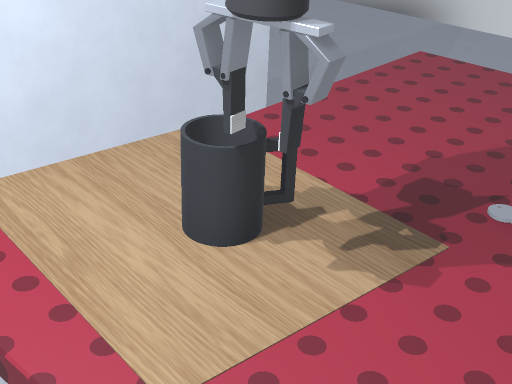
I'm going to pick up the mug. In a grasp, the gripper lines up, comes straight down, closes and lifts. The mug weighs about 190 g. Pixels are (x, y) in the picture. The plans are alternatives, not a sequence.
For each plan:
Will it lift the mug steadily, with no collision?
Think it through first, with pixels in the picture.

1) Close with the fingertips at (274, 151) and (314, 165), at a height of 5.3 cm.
Way in: clear.
The fingers overlap it by 2.4 cm from their tips.
They only catch its edge, so the first finger pushes it aside.
Answer: No

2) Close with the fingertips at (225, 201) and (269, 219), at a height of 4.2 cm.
Way in: a finger hits the mug at (226, 148).
Answer: No
